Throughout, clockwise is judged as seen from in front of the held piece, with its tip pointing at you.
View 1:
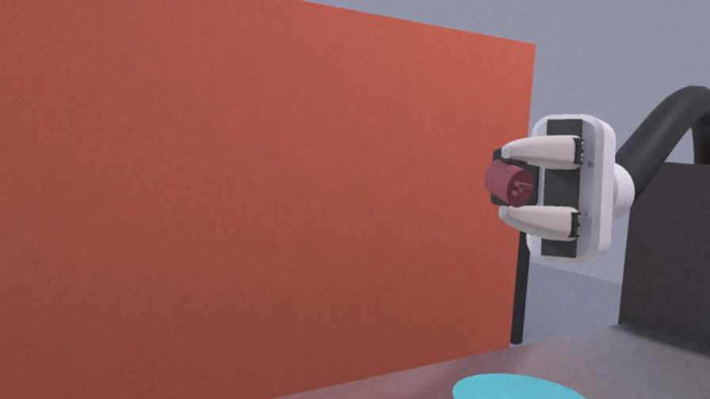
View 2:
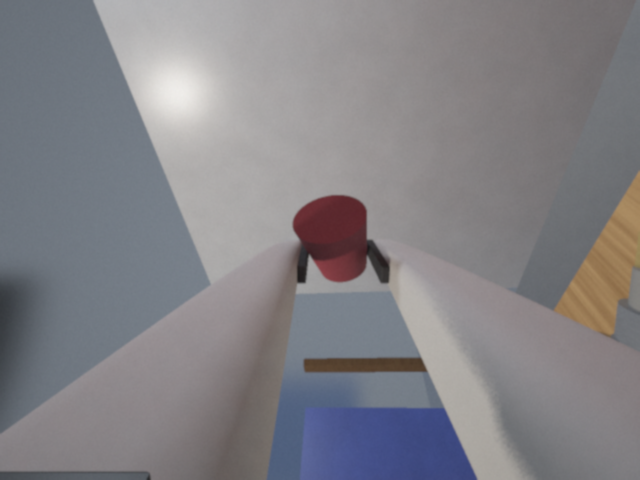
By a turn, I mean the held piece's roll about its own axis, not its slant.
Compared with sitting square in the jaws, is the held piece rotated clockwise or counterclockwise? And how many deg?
clockwise, 11°
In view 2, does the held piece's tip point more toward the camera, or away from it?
away
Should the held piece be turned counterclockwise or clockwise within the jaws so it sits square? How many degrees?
counterclockwise, 11°
